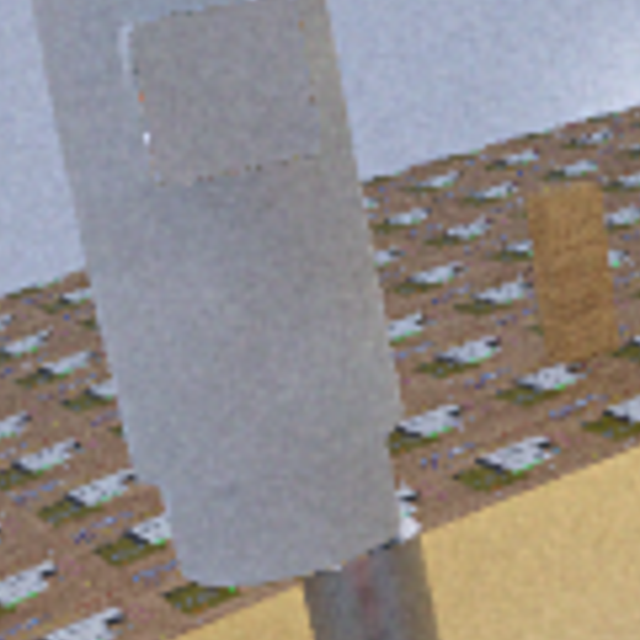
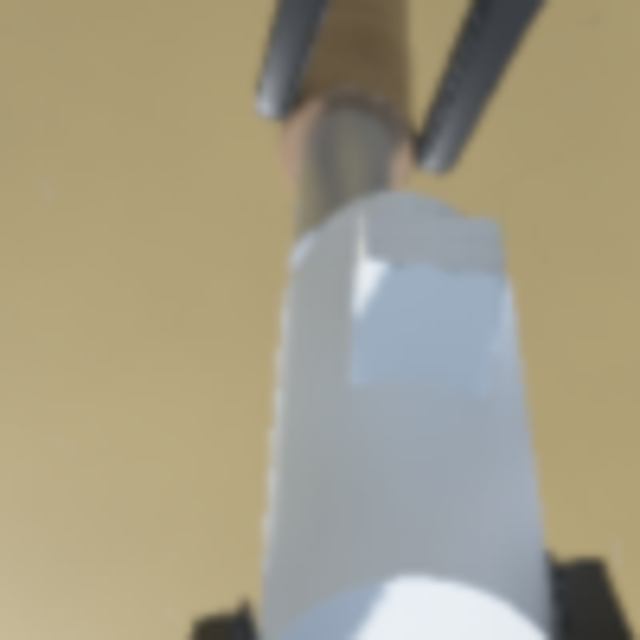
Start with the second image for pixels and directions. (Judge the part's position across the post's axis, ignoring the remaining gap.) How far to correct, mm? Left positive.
5 mm
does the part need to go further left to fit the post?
yes
